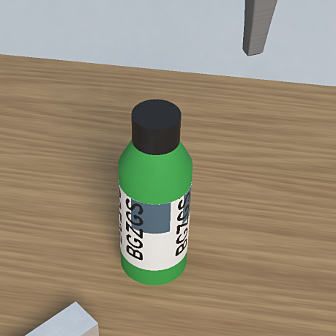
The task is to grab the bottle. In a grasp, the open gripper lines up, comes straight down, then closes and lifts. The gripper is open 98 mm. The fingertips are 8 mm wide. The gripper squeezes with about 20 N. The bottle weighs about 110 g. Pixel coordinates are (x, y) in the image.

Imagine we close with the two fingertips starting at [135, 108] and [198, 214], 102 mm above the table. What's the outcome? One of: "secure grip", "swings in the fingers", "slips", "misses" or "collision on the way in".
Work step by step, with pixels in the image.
Way in: clear.
The fingers overlap it by 21 mm from their tips.
Width at the pads: 32 mm
Once gripped, the pads press on it about 15° from head-on.
Weight: about 110 g
Center of mass: [154, 202], 0 mm horizontally from the middle of where it's gripped
The pads can hold that.
Answer: secure grip
